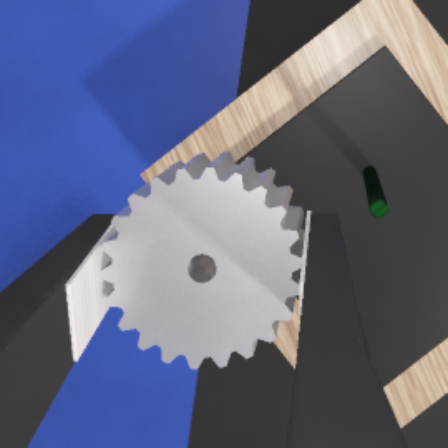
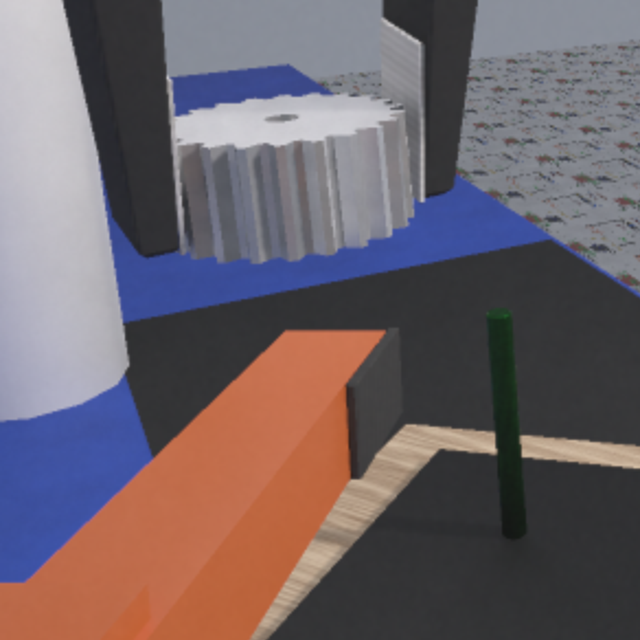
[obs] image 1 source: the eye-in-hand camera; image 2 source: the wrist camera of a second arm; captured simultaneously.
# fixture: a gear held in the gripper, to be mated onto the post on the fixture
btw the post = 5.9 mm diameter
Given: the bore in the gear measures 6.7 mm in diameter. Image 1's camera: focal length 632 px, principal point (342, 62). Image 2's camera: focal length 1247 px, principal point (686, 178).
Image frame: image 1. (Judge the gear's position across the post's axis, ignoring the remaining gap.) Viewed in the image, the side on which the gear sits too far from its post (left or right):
Left
